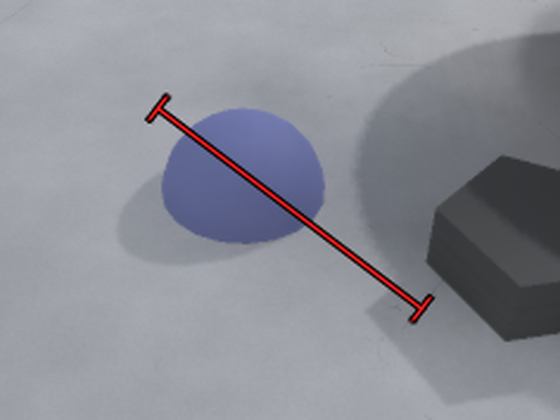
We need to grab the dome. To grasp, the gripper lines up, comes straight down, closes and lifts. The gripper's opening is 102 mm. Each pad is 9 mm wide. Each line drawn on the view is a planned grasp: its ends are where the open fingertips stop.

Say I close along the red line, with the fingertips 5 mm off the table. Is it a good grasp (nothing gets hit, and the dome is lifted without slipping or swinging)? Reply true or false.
true
